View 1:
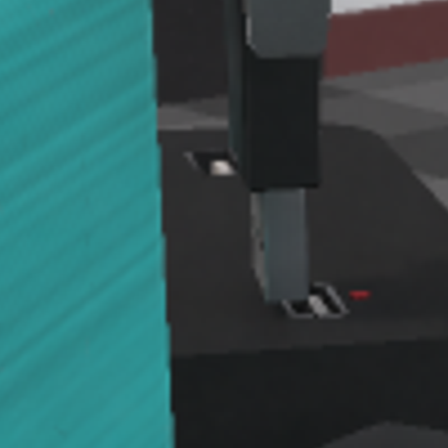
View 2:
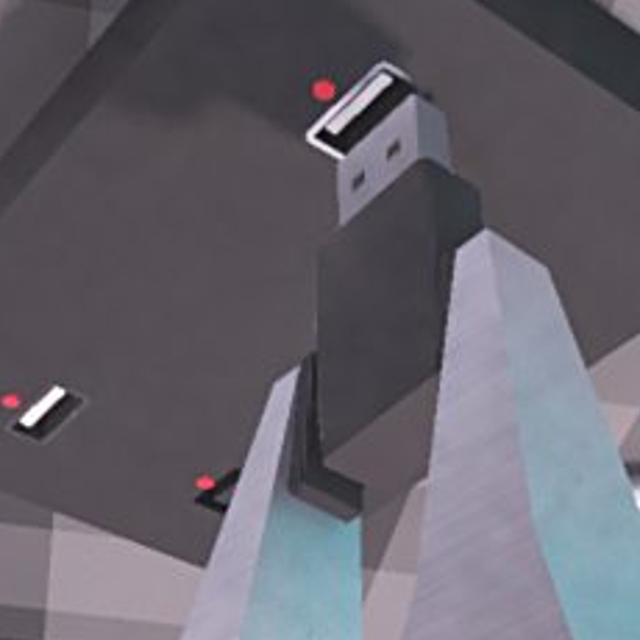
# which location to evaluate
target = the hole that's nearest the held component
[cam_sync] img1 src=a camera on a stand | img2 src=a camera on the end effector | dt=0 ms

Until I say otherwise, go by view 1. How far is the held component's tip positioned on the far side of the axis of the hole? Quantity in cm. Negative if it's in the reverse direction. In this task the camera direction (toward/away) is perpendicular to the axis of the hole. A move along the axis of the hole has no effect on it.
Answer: -0.09
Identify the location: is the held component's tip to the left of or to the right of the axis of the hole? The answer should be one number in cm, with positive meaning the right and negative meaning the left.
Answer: -0.29
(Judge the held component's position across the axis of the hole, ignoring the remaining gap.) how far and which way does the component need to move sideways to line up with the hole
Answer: 2.9 mm right
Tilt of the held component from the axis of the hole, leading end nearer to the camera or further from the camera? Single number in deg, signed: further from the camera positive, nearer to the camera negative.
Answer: 5
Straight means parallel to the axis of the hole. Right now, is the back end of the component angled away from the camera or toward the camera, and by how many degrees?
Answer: Toward the camera, 5 degrees
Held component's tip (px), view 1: (281, 284)
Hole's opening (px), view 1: (310, 300)
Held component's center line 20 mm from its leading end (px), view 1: (272, 87)
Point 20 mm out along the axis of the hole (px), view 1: (304, 101)
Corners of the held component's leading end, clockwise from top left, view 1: (253, 267), (296, 263), (310, 301), (266, 304)
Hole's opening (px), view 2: (365, 113)
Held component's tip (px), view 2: (390, 138)
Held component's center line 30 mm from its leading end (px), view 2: (406, 360)
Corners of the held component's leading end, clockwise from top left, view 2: (336, 162), (413, 91), (446, 113), (369, 182)
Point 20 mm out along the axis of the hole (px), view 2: (358, 258)
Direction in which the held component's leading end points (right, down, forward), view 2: [-0.05, -0.73, 0.68]
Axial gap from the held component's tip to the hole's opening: 0.20 cm
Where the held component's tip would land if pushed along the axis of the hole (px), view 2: (390, 125)
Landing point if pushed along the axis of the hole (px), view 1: (282, 303)
